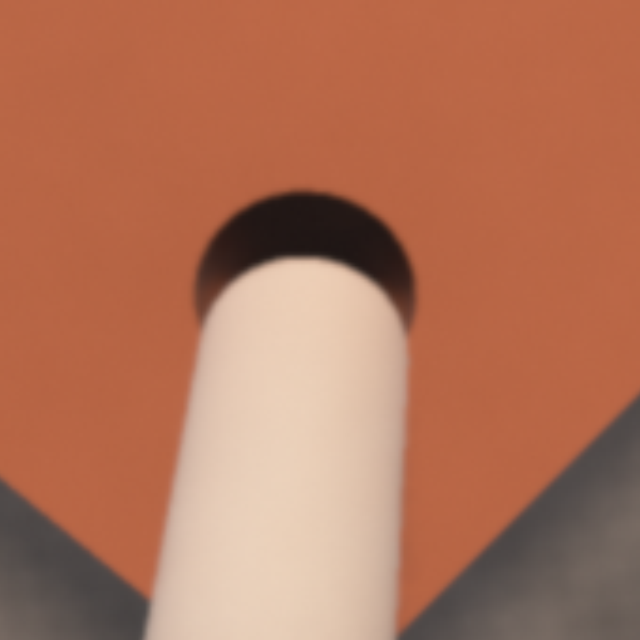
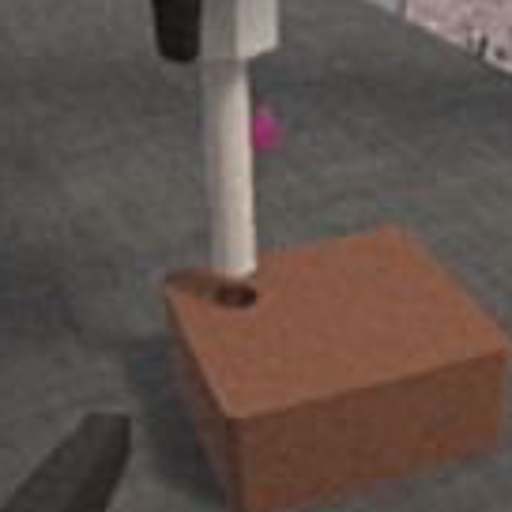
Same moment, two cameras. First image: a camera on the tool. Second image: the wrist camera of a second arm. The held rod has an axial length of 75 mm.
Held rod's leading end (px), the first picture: [303, 356]
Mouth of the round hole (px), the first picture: [305, 295]
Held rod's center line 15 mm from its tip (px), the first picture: [286, 505]
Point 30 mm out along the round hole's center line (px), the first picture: [272, 593]
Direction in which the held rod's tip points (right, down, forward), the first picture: [-0.02, -0.32, 0.95]
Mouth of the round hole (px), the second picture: [236, 296]
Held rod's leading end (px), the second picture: [234, 265]
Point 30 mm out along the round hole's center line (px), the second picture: [228, 167]
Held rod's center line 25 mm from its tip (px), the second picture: [228, 155]
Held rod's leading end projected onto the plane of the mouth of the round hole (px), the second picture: [237, 297]
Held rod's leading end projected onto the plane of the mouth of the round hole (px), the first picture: [311, 289]
